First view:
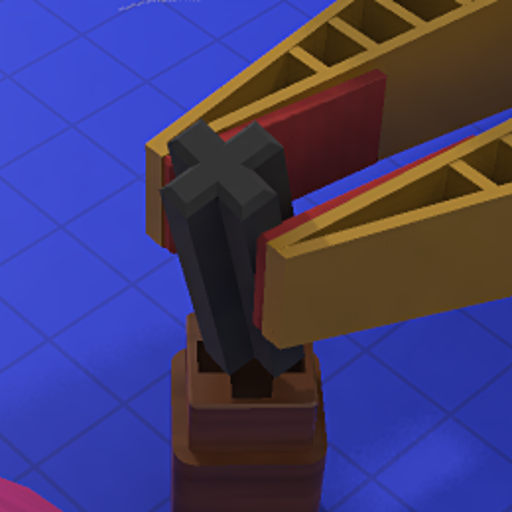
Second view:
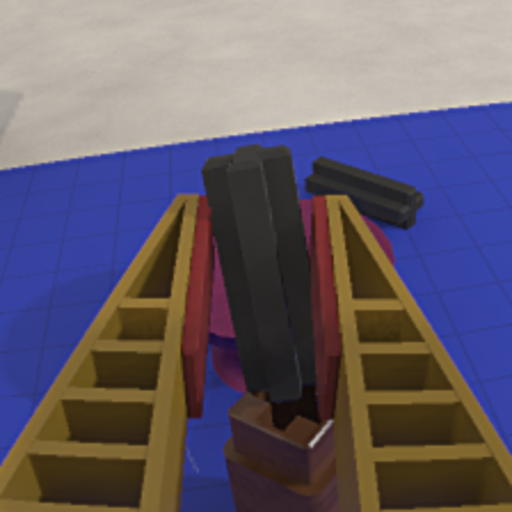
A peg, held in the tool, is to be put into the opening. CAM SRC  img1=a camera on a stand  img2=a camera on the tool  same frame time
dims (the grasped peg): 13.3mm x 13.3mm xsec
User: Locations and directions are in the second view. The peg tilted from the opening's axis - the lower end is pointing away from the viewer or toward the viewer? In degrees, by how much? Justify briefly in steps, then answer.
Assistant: Lower end at (288, 383)
30 mm back along its center line: (255, 210)
If it were straight, that would be at (272, 230)
The difference has a component of 28.5 px away from the viewer
At about 3.61 px/mm, that's 28.5 / 3.61 = 7.9 mm
Its rear end leans asin(7.9 / 30) = 15° that way, so its lower end points toward the viewer
Answer: Toward, 15°
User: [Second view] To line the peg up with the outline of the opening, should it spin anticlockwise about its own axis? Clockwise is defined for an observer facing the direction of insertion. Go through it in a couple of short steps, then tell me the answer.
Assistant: Across its lower end, its midline runs from (254, 388) to (322, 379)
Matched to the opening, that would run from (261, 378) to (316, 389)
So it's rolled about 35° anticlockwise
Answer: No
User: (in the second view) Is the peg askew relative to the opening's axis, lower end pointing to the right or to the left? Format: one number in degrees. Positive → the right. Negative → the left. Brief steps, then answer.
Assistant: Lower end at (288, 383)
30 mm back along its center line: (255, 210)
If it were straight, that would be at (272, 230)
The difference has a component of 14.9 px to the left
At about 6.82 px/mm, that's 14.9 / 6.82 = 2.2 mm
Its rear end leans asin(2.2 / 30) = 4° that way, so its lower end points to the right
Answer: 4
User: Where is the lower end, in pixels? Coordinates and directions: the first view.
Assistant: (258, 336)
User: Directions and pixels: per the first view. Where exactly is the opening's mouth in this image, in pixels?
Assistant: (251, 356)
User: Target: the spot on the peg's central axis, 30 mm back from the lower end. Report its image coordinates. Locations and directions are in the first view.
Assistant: (230, 209)
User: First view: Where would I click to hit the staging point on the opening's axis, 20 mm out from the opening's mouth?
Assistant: (258, 248)
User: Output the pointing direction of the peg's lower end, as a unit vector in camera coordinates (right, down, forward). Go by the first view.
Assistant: [0.12, 0.40, 0.91]
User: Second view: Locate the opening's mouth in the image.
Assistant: (293, 398)
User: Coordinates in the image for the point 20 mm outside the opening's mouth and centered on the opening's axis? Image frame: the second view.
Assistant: (284, 306)
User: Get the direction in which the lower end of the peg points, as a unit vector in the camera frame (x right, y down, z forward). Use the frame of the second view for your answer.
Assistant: [0.17, 0.94, 0.28]
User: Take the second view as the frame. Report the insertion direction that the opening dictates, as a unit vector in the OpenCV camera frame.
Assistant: [0.09, 0.84, 0.53]
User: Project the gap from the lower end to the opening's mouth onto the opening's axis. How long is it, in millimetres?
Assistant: 4.2 mm
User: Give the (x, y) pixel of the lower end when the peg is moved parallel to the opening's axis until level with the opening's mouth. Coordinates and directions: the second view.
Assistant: (290, 401)
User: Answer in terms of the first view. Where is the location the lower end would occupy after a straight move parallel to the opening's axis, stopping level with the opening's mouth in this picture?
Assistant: (257, 357)
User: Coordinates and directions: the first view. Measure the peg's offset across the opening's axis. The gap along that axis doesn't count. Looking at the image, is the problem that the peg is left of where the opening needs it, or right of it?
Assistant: It's right of it.
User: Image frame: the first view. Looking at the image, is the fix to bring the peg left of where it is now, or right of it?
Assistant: The fix is to bring it left.
